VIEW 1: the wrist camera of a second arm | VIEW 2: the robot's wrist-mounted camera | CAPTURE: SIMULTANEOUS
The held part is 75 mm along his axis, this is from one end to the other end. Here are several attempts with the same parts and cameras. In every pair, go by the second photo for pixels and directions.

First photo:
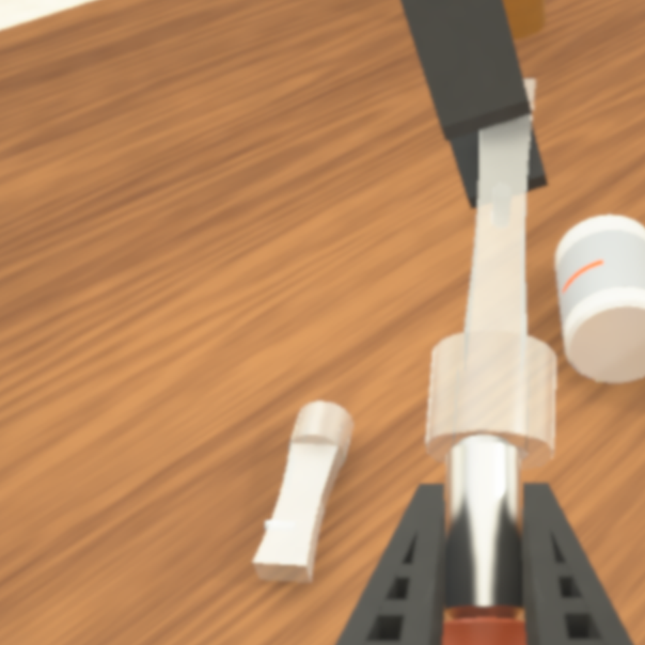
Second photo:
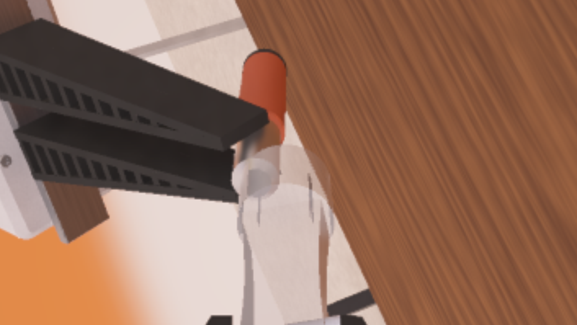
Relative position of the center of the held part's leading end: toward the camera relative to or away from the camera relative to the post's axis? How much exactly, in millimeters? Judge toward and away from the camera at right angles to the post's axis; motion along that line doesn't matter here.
toward, 1 mm

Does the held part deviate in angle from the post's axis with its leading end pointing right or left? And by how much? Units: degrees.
left, 1 degree

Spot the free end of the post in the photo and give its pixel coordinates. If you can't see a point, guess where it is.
[255, 183]

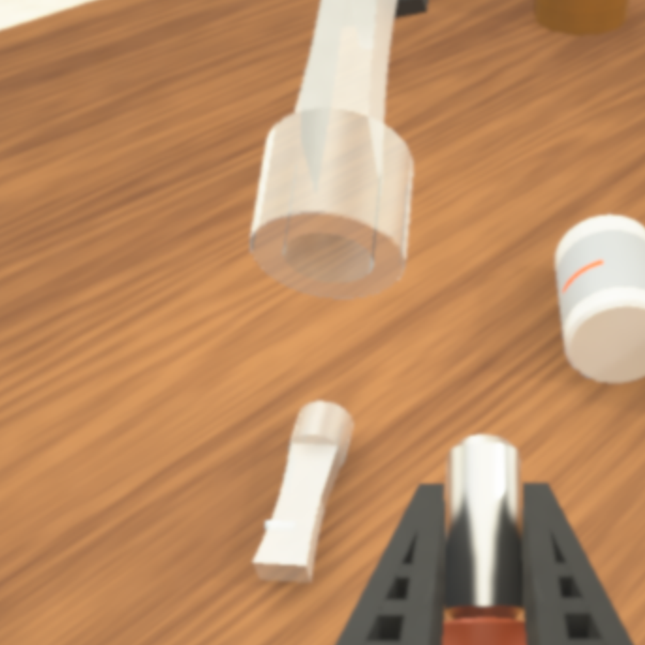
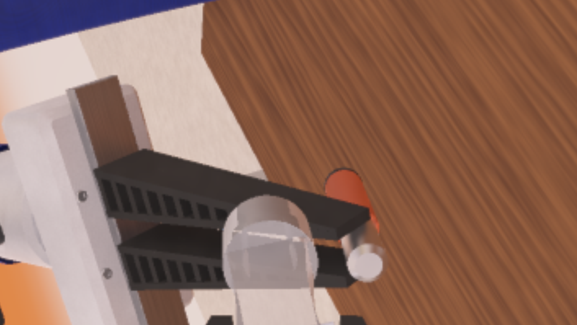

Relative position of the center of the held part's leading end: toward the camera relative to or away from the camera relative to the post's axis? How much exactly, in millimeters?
toward, 22 mm

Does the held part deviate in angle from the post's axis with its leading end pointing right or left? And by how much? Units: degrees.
left, 3 degrees

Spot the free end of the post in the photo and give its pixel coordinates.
[368, 265]

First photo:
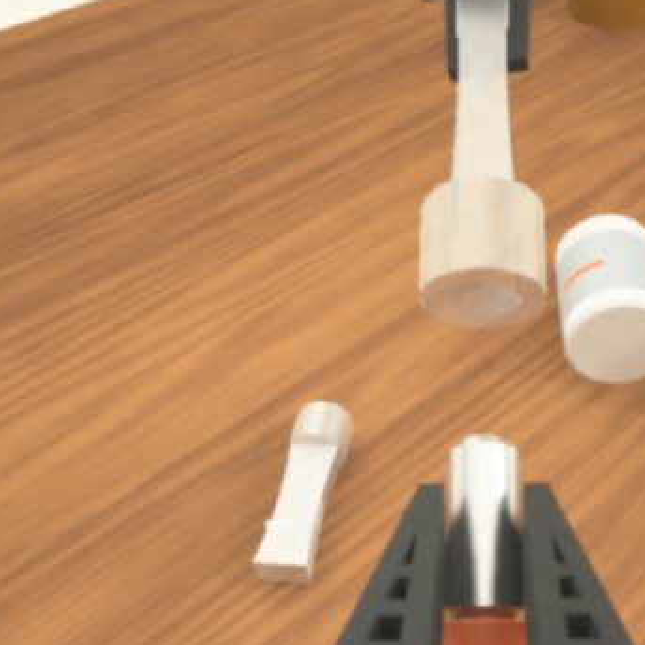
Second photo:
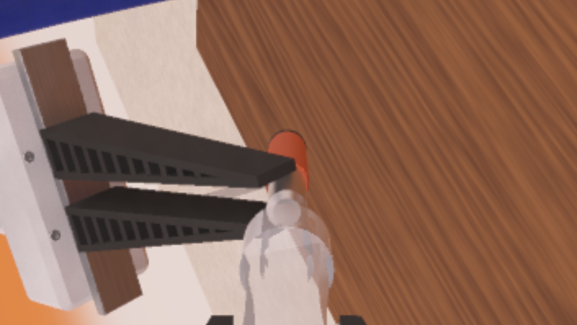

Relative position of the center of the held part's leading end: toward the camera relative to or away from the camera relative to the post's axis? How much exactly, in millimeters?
0 mm

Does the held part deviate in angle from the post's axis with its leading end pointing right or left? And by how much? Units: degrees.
0 degrees

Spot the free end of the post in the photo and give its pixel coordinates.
[287, 211]
